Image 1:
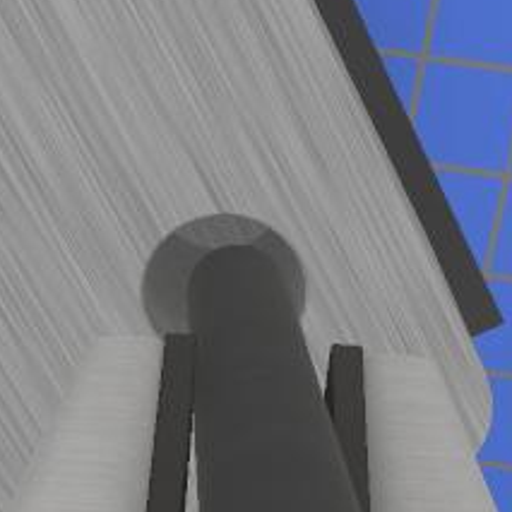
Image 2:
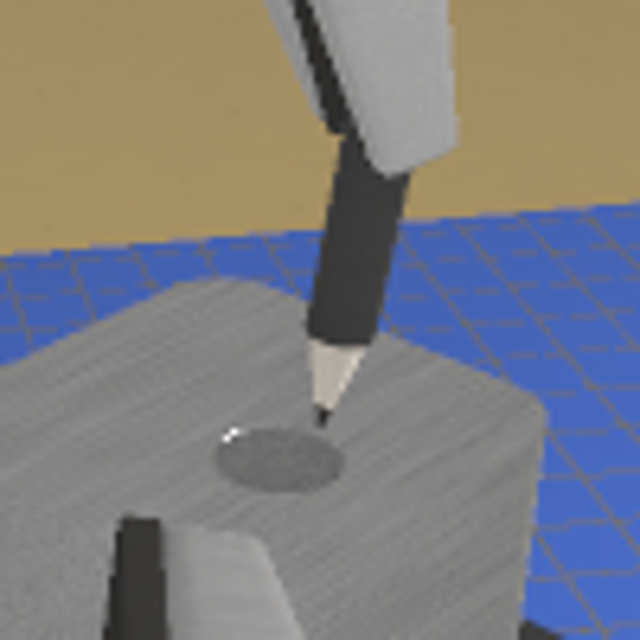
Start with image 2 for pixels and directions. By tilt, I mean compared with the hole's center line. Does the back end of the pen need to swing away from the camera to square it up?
No

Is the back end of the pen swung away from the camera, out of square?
Yes

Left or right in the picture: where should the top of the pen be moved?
Left

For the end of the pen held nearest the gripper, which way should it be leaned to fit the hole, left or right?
left

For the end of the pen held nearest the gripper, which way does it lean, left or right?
right

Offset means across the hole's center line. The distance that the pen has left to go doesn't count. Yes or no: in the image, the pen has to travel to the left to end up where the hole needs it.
Yes

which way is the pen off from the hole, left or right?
right

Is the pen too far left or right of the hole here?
right

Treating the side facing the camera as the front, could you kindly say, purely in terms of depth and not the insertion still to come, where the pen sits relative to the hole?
Behind it

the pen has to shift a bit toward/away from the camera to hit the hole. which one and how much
toward, 1.9 mm

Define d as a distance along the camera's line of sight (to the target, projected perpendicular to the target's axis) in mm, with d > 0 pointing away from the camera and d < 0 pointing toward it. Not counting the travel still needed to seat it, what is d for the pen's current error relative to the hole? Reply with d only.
1.9
